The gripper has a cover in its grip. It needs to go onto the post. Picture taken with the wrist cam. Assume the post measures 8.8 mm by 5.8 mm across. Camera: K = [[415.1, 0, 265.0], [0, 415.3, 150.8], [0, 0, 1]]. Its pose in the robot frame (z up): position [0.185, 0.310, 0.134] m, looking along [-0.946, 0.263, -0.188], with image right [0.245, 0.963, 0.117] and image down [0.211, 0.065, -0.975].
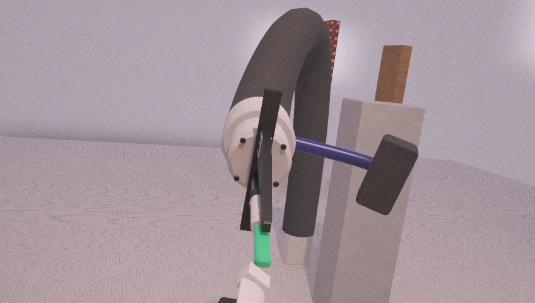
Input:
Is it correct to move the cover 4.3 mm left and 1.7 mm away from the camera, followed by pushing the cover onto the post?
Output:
Not yet. That move goes the wrong way. Tilt the cover's tail end 5° right, pivoting on its leading end. Twist it 31° counterclockwise, as seen from its tail end. Shift the cover 4.3 mm right and 1.7 mm away from the camera. Then push it straight on.

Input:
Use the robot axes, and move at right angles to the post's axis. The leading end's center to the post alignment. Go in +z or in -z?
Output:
-z

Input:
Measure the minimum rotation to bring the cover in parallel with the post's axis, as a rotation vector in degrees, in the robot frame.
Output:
[1, 0, 5]

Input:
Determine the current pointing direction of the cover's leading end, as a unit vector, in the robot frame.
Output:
[-0.95, 0.28, 0.15]

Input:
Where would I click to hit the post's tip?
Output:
[262, 264]

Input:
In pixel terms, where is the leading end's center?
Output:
[254, 275]

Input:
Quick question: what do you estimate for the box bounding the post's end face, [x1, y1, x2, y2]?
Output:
[256, 261, 268, 267]

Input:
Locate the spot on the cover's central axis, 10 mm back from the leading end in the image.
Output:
[252, 288]

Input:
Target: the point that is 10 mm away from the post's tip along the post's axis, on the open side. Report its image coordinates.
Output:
[263, 276]

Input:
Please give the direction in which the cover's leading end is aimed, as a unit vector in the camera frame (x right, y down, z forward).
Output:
[0.06, -0.32, 0.94]

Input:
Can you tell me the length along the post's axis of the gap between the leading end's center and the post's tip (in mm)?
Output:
11.2

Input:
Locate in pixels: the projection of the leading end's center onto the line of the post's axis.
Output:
[263, 278]

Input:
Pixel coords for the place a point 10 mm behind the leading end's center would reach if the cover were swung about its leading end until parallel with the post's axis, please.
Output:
[254, 288]

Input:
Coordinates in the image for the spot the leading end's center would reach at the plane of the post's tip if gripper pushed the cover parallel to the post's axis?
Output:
[254, 261]
